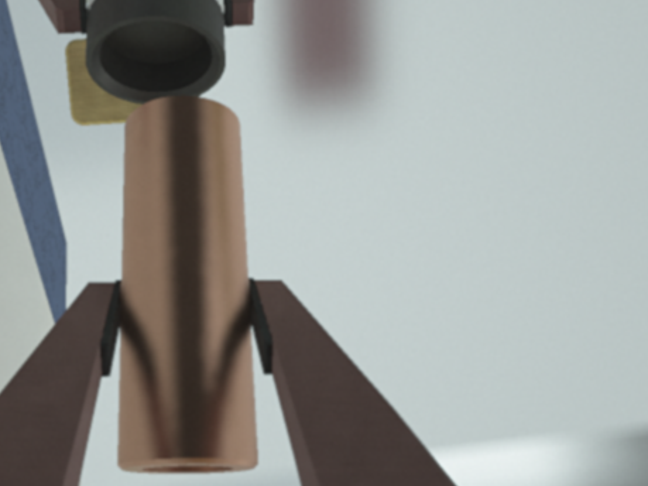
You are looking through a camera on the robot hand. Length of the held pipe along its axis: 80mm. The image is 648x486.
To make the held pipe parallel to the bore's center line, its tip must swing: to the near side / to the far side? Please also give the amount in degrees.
0°
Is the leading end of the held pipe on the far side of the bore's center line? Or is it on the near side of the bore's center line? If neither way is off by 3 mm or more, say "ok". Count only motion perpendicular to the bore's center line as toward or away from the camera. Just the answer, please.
ok
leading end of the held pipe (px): x=182, y=129
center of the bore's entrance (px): x=155, y=65
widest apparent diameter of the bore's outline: 113 px
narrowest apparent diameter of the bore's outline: 71 px
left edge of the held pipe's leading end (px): x=124, y=130
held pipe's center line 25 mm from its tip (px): x=183, y=221
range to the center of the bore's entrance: 18.1 cm
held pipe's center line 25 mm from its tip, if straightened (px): x=183, y=221
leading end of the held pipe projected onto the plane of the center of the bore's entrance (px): x=181, y=66
